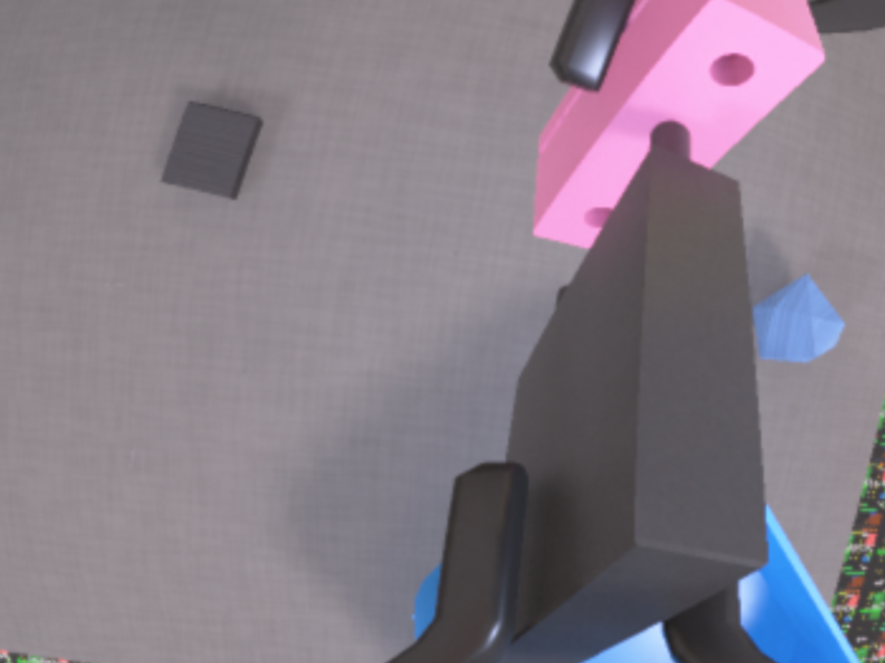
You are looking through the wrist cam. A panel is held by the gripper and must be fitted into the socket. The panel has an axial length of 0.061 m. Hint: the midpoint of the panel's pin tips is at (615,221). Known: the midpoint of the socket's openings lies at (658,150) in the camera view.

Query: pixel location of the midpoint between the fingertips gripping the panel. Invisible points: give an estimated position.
(593,471)
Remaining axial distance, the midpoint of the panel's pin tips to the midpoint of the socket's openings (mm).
4 mm
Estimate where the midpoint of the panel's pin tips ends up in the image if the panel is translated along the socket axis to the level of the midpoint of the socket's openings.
(615,199)
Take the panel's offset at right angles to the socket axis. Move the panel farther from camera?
No
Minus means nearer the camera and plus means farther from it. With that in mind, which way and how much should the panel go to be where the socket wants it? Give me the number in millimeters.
-11 mm
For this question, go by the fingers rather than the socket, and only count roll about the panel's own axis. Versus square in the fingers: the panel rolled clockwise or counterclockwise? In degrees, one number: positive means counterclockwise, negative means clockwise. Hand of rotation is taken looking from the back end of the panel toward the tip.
-28
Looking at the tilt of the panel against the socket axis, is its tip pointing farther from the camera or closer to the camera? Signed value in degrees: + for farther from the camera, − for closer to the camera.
13
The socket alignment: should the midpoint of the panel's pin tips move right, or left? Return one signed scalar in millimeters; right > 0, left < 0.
7
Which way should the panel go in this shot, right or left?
It should go right.
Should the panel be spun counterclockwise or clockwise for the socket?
Clockwise
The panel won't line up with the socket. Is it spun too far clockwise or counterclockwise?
It's spun 4° too far counterclockwise.
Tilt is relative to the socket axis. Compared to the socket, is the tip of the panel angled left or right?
Right.
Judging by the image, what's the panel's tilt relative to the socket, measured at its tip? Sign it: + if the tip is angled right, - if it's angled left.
4°
